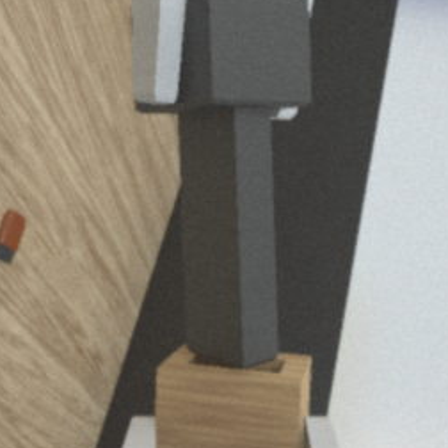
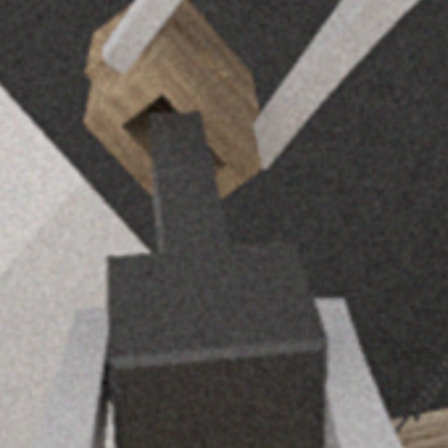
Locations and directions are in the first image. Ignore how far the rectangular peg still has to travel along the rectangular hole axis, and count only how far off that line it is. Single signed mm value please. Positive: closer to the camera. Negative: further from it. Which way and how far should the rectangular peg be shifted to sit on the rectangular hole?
1.1
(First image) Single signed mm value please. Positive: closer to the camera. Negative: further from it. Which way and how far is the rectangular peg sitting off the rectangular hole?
-1.1
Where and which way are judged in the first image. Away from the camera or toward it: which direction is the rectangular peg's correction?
Toward the camera.
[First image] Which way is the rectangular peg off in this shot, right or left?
It's off to the left.
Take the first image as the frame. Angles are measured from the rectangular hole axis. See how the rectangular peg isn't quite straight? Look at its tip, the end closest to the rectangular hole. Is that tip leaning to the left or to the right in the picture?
Right
